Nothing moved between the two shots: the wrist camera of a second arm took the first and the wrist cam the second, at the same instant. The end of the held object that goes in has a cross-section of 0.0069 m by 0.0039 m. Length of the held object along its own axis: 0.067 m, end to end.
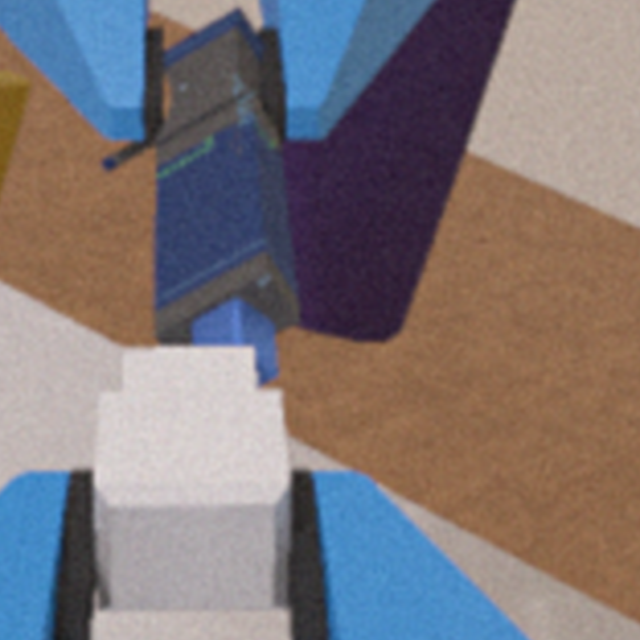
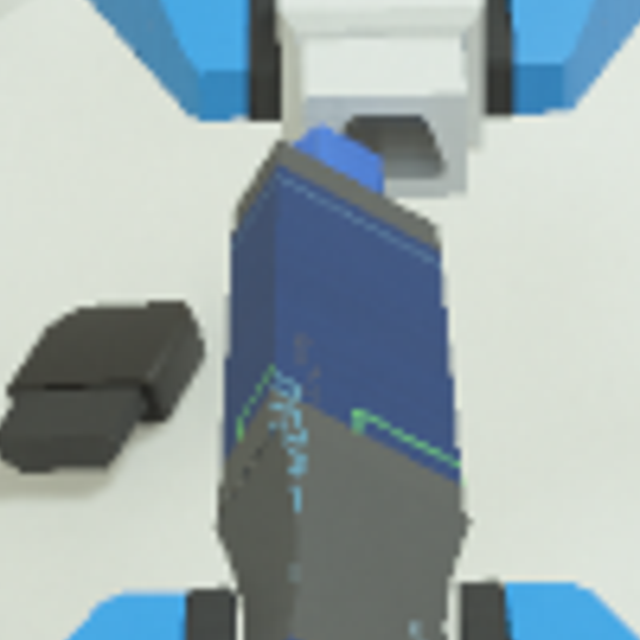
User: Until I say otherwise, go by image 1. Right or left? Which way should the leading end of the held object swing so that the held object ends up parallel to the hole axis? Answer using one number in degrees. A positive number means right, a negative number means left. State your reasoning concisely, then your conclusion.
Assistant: Leading end at (229, 378)
50 mm back along its center line: (216, 121)
If it were straight, that would be at (215, 146)
The difference has a component of 2.1 px right
At about 10.24 px/mm, that's 2.1 / 10.24 = 0.2 mm
Its back end leans asin(0.2 / 50) = 0° that way
So: 0
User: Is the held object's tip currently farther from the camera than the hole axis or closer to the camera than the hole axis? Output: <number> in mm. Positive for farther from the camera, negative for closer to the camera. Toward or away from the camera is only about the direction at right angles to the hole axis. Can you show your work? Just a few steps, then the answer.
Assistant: Image 1: leading end at (229, 378), hole at (188, 388)
Image 2: leading end at (334, 165), hole at (386, 147)
Let g be the gap along the axis, d the offset away from image 1's camera, and s the offset to the right in image 1
s ≈ 3.1 mm
In image 1 it looks 0.6 mm out along the axis: 0.46 g - 0.89 d + 0.02 s = 0.6
In image 2 it looks 0.9 mm out along the axis: 0.42 g + 0.9 d - 0.07 s = 0.9
Solving: g = 1.9 mm, d = 0.4 mm
So: +0.4
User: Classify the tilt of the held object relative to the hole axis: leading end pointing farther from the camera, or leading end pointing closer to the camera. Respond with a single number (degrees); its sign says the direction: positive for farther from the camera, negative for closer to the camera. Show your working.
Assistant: Leading end at (229, 378)
50 mm back along its center line: (216, 121)
If it were straight, that would be at (215, 146)
The difference has a component of 25.4 px closer to the camera
At about 9.71 px/mm, that's 25.4 / 9.71 = 2.6 mm
Its back end leans asin(2.6 / 50) = 3° that way, so its leading end points farther from the camera
So: +3
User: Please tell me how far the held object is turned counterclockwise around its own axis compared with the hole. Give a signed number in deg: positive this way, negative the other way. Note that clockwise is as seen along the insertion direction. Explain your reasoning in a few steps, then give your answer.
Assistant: Across its leading end, its midline runs from (191, 399) to (267, 358)
Matched to the hole, that would run from (185, 378) to (273, 378)
So it's rolled about 32° clockwise
So: -32
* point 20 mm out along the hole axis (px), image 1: (186, 279)
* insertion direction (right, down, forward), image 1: [0.01, 0.44, -0.90]
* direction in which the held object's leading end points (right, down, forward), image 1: [0.01, 0.49, -0.87]
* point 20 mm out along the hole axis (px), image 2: (395, 300)
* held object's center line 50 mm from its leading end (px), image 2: (343, 576)
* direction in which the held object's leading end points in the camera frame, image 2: [-0.01, -0.43, 0.90]
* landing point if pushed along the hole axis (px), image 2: (334, 151)
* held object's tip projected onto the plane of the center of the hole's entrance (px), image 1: (230, 390)
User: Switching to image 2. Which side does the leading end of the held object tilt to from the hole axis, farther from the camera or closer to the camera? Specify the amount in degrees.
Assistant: farther, 3°
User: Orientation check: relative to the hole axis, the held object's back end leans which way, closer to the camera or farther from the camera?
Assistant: closer
